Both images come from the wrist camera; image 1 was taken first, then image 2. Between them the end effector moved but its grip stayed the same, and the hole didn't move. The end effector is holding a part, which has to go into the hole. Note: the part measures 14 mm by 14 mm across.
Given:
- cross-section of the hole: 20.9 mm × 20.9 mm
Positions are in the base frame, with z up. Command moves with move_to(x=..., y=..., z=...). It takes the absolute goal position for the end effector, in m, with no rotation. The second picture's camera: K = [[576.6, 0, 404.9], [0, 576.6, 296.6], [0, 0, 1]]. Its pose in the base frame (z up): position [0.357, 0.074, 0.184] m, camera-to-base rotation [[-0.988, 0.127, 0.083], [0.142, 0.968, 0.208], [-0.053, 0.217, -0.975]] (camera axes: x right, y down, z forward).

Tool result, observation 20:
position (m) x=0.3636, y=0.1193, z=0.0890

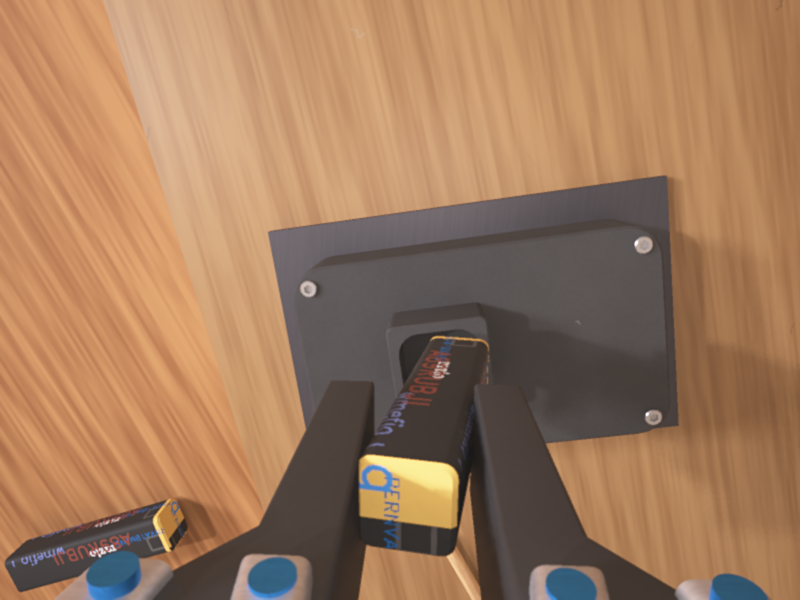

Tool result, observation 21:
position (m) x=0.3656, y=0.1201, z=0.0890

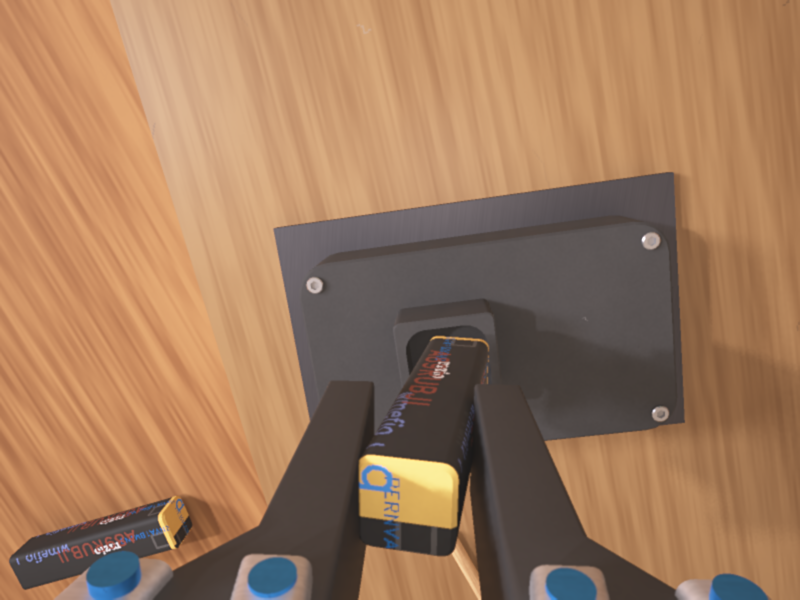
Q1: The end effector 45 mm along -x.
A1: move_to(x=0.3206, y=0.1201, z=0.0890)

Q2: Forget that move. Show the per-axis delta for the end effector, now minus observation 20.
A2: x=0.0020, y=0.0008, z=0.0000
